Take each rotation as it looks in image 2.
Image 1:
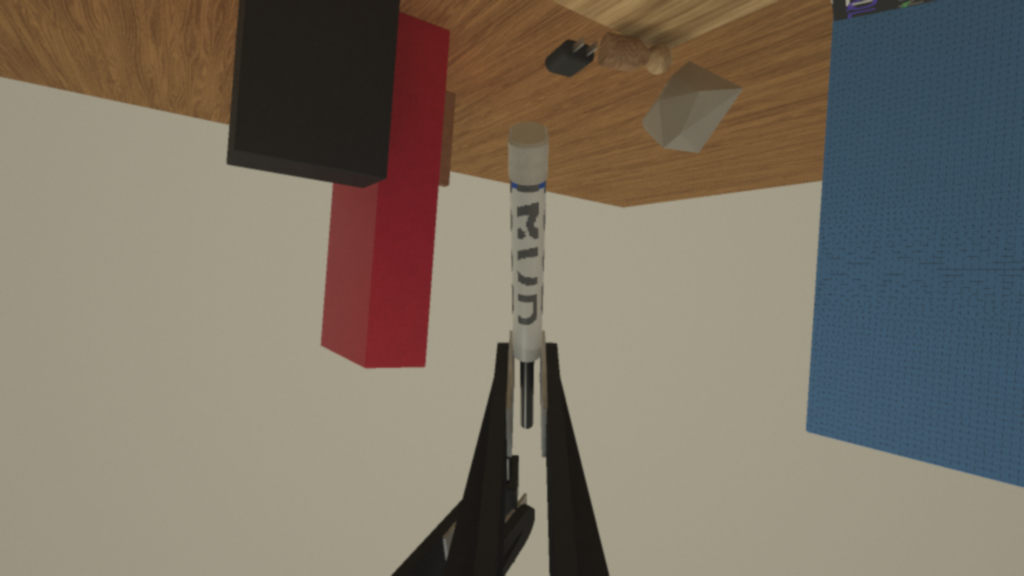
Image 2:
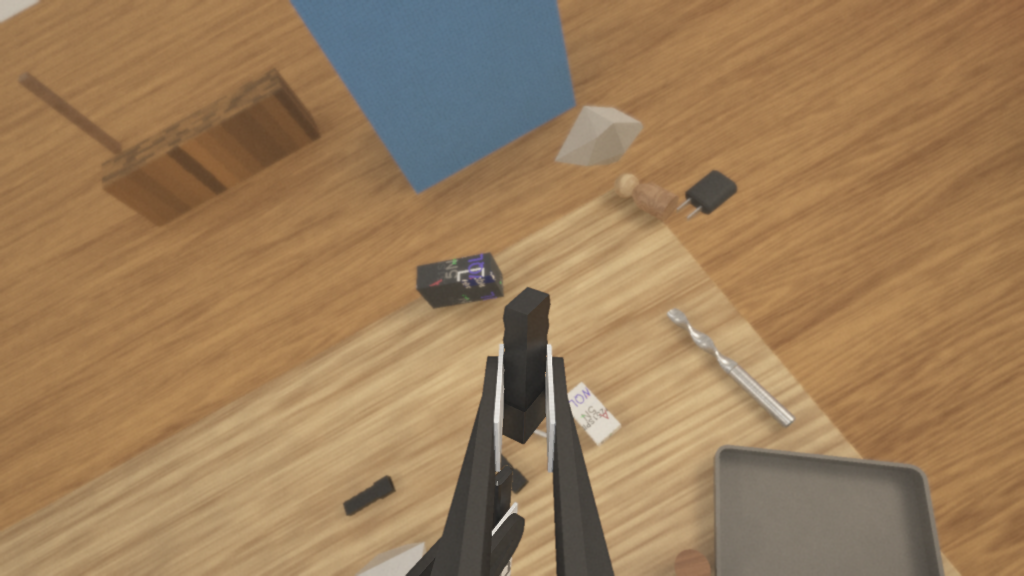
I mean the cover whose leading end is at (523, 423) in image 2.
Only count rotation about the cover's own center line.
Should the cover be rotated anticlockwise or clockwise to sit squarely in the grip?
Anticlockwise
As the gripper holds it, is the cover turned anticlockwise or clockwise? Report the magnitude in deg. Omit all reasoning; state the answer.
Clockwise, 30 deg
